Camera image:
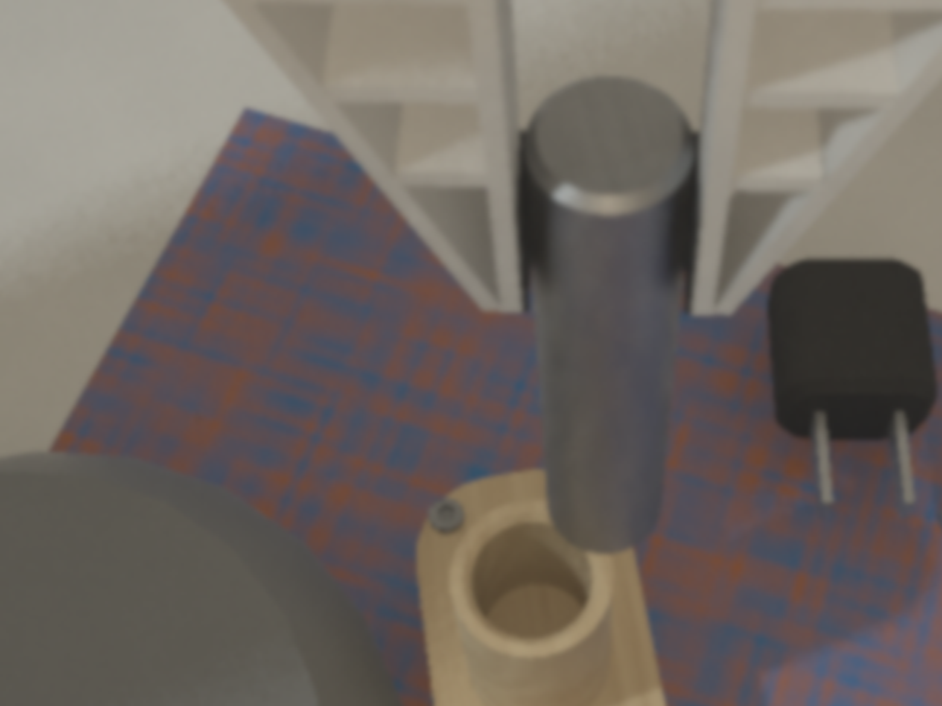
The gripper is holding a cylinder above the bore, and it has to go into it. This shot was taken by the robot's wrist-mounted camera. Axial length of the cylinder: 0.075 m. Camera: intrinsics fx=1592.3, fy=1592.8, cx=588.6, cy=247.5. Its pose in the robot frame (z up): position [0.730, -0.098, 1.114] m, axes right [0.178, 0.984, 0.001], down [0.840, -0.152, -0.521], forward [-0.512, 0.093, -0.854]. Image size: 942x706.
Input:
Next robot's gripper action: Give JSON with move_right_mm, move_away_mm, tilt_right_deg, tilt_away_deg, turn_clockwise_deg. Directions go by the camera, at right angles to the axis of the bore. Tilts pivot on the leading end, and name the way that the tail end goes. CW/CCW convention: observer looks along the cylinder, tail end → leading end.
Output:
{"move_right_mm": -9.2, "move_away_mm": -4.1, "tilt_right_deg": 0, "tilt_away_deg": -1, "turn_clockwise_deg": 0}
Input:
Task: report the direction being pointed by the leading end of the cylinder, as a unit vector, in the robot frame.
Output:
[0.01, 0.00, -1.00]
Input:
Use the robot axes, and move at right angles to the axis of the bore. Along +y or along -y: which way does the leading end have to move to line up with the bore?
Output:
-y
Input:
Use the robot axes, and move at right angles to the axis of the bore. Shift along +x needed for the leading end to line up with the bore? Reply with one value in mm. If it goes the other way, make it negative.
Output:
+3
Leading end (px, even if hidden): (604, 503)
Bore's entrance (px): (531, 576)
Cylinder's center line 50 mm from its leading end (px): (607, 293)
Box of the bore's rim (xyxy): [470, 518, 592, 636]
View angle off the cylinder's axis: 22.9 degrees
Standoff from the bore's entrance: 13 mm
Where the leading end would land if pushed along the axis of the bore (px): (603, 543)
